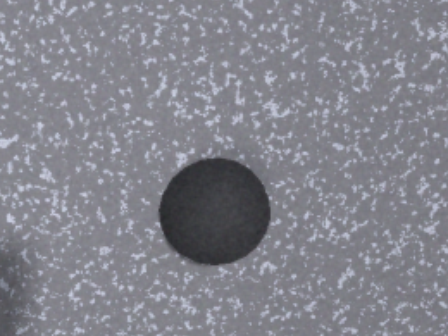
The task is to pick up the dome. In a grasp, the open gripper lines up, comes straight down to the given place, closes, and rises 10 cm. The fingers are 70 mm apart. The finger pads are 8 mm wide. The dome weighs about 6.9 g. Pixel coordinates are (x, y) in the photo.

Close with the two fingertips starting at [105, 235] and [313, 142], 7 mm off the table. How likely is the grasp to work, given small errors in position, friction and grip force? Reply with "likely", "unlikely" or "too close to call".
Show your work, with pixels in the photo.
Way in: clear.
The fingers overlap it by 9 mm from their tips.
They meet a corner or a slope.
That's too steep for friction to hold.
Answer: unlikely
